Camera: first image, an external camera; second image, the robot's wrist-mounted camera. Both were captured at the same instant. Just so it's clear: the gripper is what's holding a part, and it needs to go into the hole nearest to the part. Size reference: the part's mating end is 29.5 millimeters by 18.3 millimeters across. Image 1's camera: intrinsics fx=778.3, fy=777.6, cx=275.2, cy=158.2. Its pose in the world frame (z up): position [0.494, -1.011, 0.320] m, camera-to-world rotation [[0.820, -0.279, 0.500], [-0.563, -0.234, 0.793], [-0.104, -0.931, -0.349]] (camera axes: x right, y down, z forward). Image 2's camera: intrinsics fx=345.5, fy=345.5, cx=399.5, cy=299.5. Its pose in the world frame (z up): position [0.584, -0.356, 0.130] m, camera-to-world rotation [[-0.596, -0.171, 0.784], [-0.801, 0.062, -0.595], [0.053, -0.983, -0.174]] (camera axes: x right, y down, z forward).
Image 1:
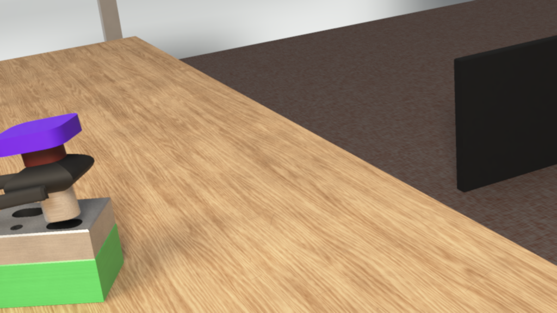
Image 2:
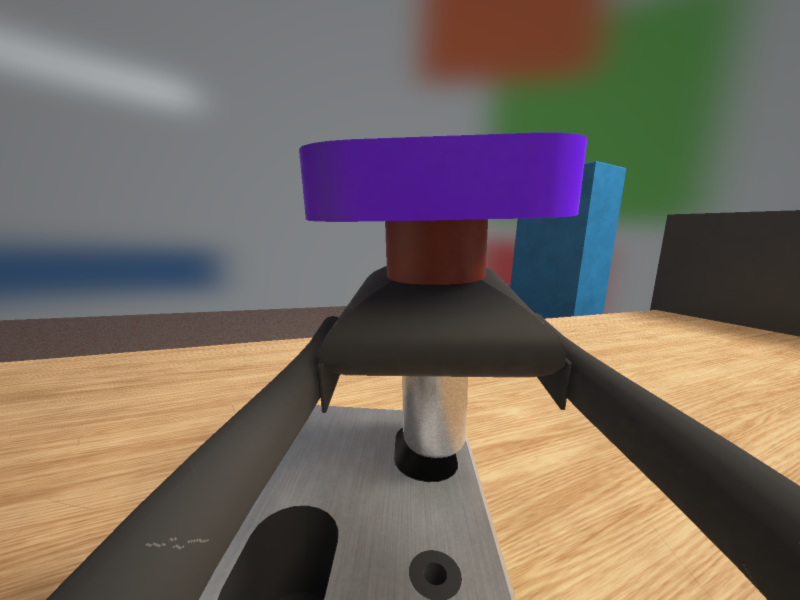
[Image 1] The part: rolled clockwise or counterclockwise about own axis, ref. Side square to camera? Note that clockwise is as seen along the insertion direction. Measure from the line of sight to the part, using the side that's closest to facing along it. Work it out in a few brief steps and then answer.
Across its lower end, its midline runs from (47, 219) to (79, 214)
Square to the camera, that would run from (46, 222) to (80, 212)
So it's rolled about 26° clockwise
=> Clockwise

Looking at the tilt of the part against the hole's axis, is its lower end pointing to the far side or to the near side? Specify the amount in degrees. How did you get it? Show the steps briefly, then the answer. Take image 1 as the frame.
If it were straight, the part would be seen about 68° from end-on
It's seen about 74° from end-on
Its top leans 74 - 68 = 6° to the far side, so its lower end points to the near side
=> 6° to the near side

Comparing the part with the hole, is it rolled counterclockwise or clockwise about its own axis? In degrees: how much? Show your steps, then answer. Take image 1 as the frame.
Across its lower end, its midline runs from (47, 219) to (79, 214)
Matched to the hole, that would run from (47, 220) to (79, 214)
So it's rolled about 2° clockwise
=> 2° clockwise

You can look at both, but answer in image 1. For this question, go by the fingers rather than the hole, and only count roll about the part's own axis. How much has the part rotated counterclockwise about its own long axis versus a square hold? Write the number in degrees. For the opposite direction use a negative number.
-3

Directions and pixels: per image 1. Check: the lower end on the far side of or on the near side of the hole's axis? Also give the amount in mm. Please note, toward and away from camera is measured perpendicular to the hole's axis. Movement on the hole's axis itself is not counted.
2.7 mm to the near side

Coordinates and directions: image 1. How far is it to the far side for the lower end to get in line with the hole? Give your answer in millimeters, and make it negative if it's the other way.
2.7
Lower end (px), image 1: (63, 217)
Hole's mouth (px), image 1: (64, 224)
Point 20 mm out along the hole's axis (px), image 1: (59, 201)
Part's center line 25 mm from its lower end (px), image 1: (54, 188)
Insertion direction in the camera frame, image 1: [0.10, 0.93, 0.35]
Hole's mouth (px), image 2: (425, 448)
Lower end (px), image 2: (433, 425)
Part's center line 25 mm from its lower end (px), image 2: (434, 351)
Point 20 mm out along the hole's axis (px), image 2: (429, 388)
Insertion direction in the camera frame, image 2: [-0.05, 0.98, 0.17]
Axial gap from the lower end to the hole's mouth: 7.2 mm
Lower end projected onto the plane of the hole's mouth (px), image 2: (432, 446)
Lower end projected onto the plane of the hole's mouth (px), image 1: (65, 225)

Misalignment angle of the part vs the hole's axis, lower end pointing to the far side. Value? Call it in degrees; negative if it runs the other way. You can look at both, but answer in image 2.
7
